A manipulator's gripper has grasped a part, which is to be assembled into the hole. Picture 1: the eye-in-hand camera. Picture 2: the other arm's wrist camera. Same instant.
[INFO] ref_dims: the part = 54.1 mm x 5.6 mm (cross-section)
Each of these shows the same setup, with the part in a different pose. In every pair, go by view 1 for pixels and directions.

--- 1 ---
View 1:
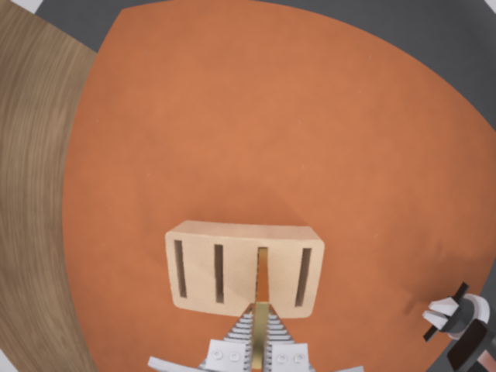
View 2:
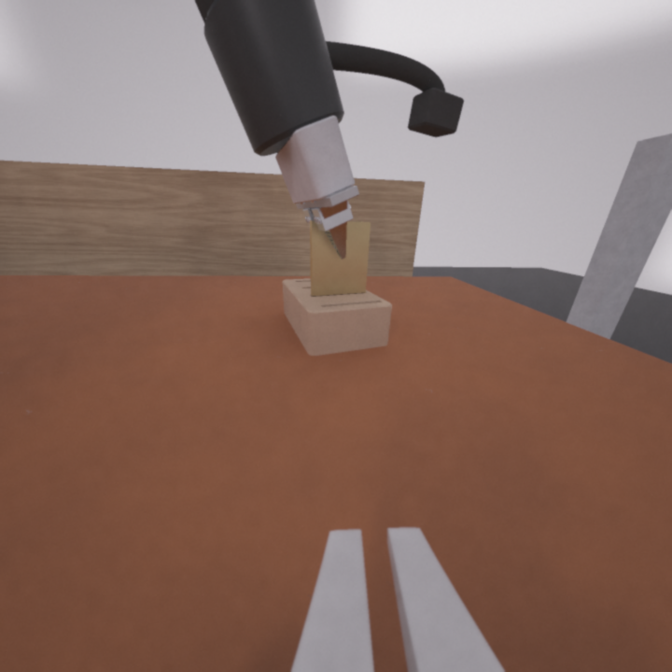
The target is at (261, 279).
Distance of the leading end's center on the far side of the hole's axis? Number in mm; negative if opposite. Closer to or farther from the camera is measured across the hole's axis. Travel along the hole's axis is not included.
0
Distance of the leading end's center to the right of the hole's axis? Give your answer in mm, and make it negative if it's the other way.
0
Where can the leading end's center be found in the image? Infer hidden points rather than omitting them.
(261, 279)
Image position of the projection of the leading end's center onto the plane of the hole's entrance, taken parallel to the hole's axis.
(261, 279)
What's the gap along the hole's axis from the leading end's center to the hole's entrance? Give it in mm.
0 mm

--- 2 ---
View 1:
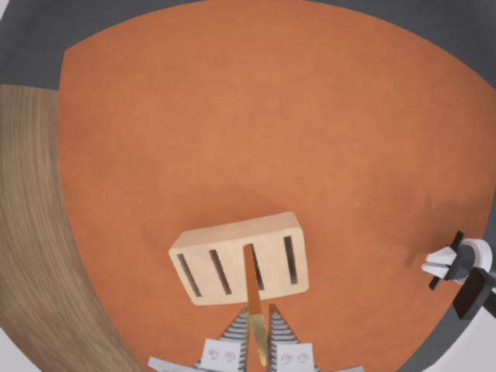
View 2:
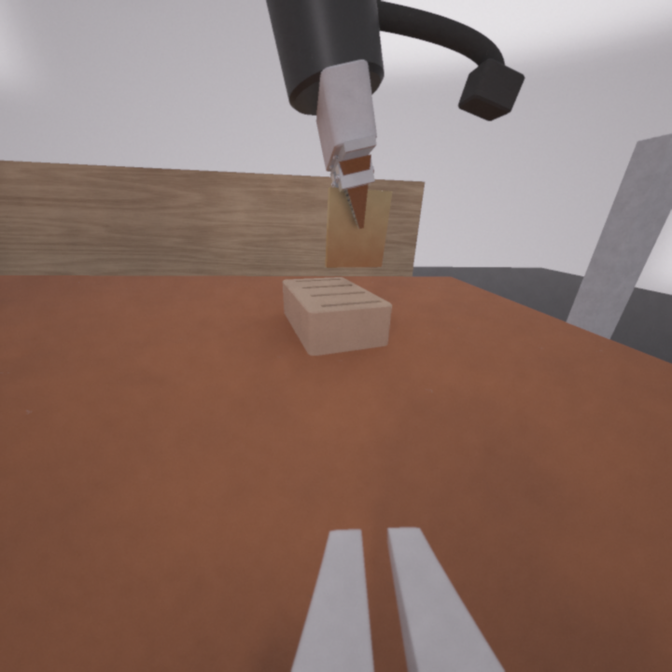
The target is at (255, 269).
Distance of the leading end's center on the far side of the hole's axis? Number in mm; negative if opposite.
-14
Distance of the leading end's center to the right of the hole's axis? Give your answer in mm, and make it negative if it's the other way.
-3
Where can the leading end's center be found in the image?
(252, 275)
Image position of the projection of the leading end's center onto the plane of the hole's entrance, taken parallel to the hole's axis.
(252, 257)
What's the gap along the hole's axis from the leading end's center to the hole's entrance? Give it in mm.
25 mm
